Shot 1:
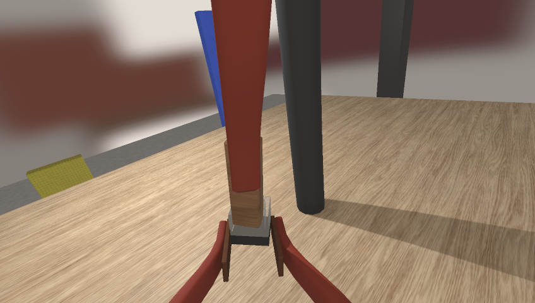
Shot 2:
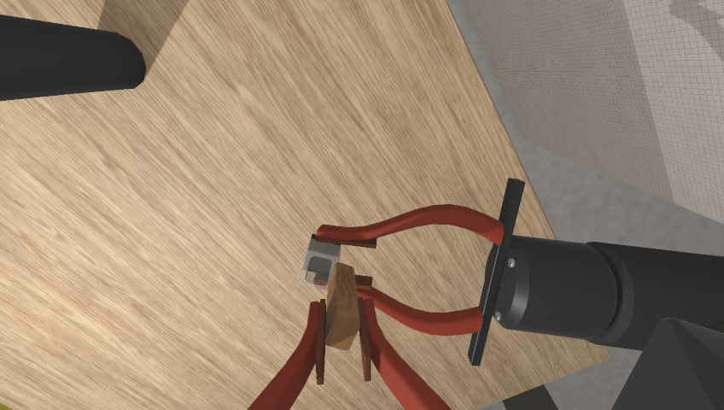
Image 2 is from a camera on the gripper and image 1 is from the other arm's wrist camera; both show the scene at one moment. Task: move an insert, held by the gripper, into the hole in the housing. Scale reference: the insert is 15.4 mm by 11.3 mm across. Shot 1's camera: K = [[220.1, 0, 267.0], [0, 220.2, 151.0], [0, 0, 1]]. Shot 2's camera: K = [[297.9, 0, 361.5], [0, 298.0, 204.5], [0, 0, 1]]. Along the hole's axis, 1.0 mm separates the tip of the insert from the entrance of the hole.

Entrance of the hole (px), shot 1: (250, 205)
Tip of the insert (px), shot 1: (248, 218)
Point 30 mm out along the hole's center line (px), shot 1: (246, 160)
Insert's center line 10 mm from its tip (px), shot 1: (247, 204)
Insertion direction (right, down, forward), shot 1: [0.03, 0.90, 0.43]
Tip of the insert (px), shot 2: (340, 275)
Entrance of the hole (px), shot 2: (318, 271)
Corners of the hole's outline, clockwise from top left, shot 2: (310, 255), (334, 260), (326, 286), (303, 281)
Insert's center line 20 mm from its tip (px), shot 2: (341, 296)
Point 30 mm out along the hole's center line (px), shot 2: (312, 304)
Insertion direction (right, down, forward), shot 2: [-0.03, -0.30, 0.95]
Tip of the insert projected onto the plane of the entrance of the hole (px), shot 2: (341, 274)
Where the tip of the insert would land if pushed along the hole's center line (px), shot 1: (248, 220)
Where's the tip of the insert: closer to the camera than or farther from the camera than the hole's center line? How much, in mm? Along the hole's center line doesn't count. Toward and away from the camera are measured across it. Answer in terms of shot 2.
0.7 mm farther
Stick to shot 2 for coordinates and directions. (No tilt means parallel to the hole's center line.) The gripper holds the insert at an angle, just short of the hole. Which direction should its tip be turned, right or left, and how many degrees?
Right, 3 degrees
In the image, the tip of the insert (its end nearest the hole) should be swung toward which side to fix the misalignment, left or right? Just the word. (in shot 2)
right
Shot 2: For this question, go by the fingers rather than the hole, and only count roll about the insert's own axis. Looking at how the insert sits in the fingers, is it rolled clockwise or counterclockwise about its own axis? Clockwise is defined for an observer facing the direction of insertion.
Clockwise
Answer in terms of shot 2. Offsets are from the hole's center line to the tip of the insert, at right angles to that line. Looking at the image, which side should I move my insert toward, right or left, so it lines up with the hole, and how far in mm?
Left, 12.7 mm
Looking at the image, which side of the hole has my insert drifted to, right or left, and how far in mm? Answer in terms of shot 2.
Right, 12.7 mm
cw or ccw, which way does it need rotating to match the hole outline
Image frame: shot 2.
ccw
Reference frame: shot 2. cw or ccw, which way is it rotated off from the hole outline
cw
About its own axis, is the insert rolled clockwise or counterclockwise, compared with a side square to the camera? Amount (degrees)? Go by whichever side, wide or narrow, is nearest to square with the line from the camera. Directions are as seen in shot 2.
23° clockwise
